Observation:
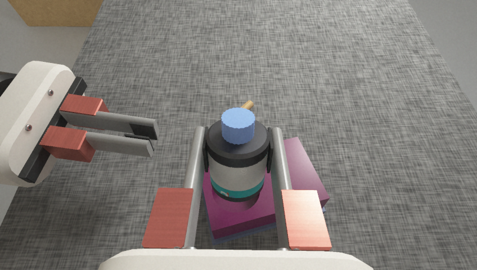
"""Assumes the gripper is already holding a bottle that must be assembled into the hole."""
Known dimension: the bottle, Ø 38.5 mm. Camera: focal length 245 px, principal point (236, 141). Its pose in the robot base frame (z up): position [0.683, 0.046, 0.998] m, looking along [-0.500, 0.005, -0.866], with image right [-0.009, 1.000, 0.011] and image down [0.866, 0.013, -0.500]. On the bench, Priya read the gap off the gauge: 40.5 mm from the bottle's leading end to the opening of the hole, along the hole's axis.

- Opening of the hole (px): (235, 188)
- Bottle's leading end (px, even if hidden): (237, 180)
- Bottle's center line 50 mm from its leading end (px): (238, 128)
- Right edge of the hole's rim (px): (260, 187)
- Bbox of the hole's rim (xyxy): [211, 167, 260, 212]
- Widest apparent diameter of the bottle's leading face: 47 px
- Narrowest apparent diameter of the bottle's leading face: 38 px
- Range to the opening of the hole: 22.3 cm
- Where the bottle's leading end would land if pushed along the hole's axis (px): (238, 202)
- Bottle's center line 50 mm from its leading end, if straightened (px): (236, 140)
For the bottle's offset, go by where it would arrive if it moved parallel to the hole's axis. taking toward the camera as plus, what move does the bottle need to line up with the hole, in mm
-13 mm
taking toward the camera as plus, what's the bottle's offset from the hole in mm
+13 mm
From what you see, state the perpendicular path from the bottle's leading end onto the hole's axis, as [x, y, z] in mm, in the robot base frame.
[-12.5, -1.9, -1.3]
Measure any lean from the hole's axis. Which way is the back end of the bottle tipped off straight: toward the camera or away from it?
The back end is tipped away from the camera.
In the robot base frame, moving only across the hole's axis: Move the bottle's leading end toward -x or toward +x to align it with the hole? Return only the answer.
-x
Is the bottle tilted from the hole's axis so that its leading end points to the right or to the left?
Left
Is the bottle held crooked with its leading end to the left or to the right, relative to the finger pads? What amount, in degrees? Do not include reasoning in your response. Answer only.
0.0 deg
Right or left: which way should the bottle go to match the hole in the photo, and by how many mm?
Left, 1 mm
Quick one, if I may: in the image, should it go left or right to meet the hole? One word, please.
left
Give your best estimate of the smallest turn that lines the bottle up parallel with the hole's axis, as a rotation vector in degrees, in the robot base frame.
[1, 11, 0]
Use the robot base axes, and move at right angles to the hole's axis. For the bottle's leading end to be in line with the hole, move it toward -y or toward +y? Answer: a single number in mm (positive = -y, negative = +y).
2
